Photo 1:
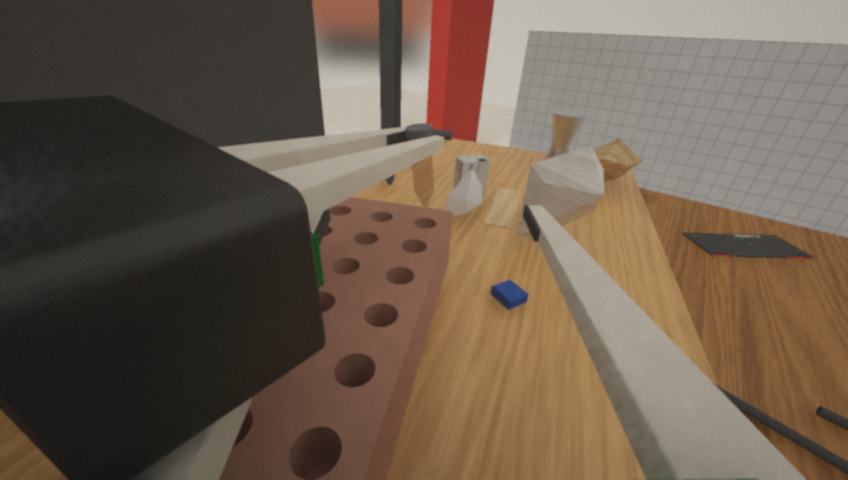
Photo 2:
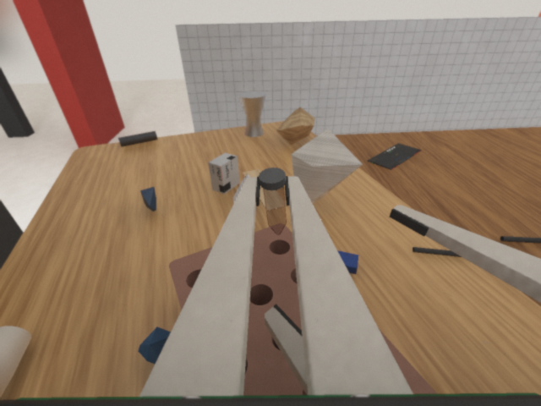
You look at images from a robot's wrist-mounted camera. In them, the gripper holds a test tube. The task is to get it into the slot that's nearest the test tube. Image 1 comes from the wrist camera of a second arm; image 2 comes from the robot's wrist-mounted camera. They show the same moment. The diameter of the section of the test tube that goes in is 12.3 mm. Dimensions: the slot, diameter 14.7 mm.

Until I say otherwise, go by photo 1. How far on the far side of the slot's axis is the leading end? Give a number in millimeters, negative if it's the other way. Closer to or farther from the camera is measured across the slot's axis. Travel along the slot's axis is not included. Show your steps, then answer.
Photo 1: leading end at [425, 205], slot at [424, 223]
Photo 2: leading end at [278, 233], slot at [279, 246]
Let g be the gap along the axis, d the offset away from photo 1's camera, and s the offset to the right in photo 1
s ≈ -0.2 mm
In photo 1 it looks 10.9 mm out along the axis: 0.88 g + 0.47 d = 10.9
In photo 2 it looks -0.9 mm across the axis (right is positive): -0.65 d + 0.76 s = -0.9
Solving: g = 11.8 mm, d = 1.2 mm
=> 1.2
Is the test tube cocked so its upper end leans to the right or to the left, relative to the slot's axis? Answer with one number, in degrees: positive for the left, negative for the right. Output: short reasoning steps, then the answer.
Leading end at [425, 205]
30 mm back along its center line: [421, 160]
If it were straight, that would be at [428, 159]
The difference has a component of 6.6 px to the left
At about 1.71 px/mm, that's 6.6 / 1.71 = 3.9 mm
Its upper end leans asin(3.9 / 30) = 7° that way, so its leading end points to the right
=> 7
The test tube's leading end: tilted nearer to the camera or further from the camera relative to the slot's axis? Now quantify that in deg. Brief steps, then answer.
Leading end at [425, 205]
30 mm back along its center line: [421, 160]
If it were straight, that would be at [428, 159]
The difference has a component of 0.7 px nearer to the camera
At about 0.54 px/mm, that's 0.7 / 0.54 = 1.3 mm
Its upper end leans asin(1.3 / 30) = 2° that way, so its leading end points further from the camera
=> Further, 2 deg
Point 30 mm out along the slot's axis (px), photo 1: [427, 178]
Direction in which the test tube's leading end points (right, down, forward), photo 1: [0.08, 0.83, 0.54]
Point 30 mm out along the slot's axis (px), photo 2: [279, 212]
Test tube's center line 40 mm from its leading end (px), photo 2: [273, 187]
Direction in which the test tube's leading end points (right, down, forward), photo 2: [0.09, 0.75, 0.66]
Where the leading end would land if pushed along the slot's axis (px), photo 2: [278, 246]
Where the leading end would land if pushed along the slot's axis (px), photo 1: [424, 222]
